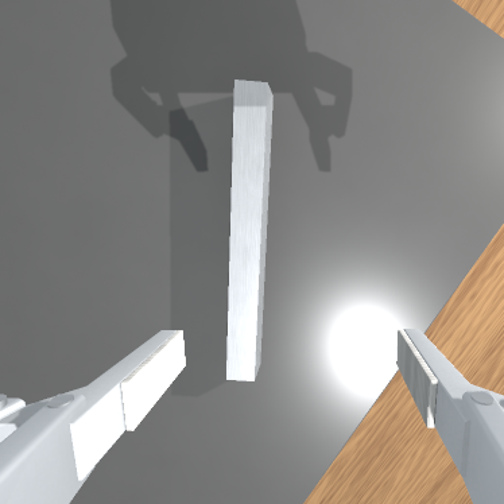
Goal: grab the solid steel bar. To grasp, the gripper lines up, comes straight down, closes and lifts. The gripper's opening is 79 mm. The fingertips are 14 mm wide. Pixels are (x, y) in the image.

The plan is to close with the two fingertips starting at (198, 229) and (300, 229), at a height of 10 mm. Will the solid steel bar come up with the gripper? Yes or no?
Yes
